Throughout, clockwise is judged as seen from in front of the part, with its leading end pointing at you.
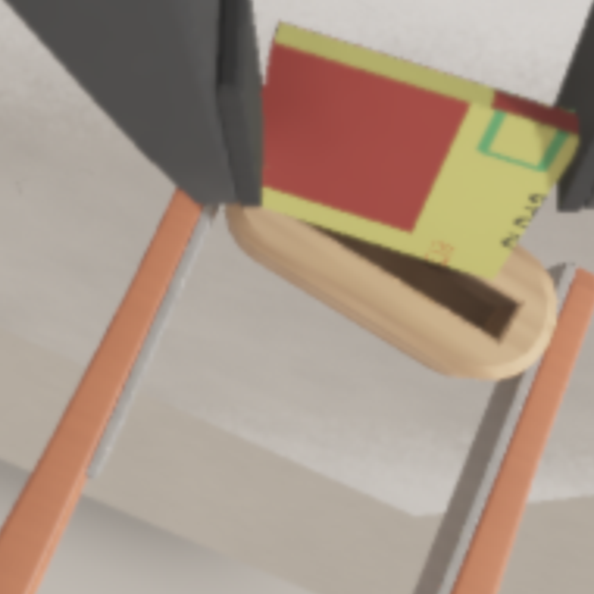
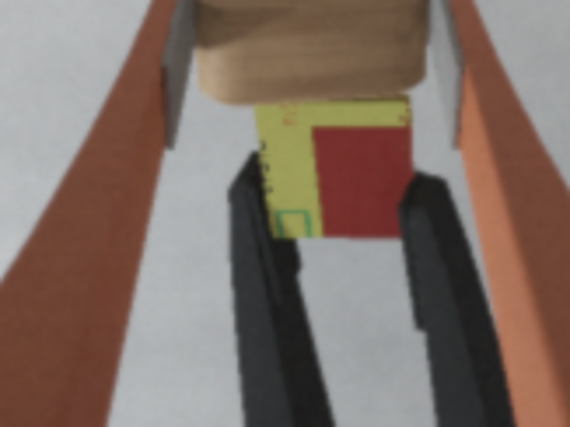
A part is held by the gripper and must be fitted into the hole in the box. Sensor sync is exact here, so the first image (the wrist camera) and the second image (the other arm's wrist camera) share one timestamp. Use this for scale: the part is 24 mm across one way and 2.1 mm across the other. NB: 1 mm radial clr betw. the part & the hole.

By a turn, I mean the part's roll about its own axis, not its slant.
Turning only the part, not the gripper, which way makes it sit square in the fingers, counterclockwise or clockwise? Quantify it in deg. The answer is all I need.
clockwise, 15°
